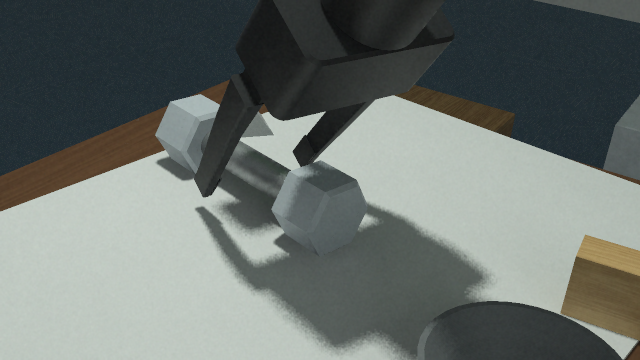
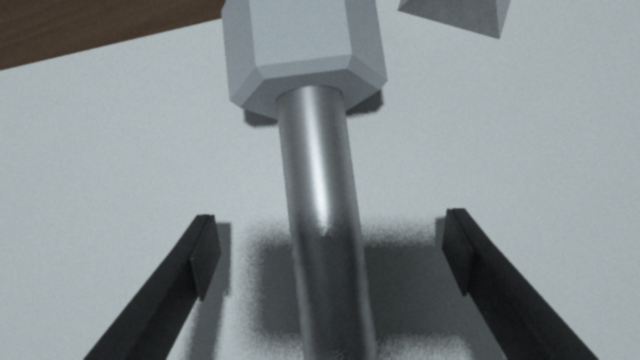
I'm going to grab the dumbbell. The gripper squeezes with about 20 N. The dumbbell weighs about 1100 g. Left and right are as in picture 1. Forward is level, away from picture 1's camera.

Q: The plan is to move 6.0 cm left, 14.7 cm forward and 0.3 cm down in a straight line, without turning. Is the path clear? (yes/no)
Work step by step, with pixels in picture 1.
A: Path of the gripper's tip: (253, 172) to (199, 95)
Height above the table: 1.9 cm to 1.7 cm
After 4.0 cm, a finger hits the dumbbell at (187, 152).
Answer: no
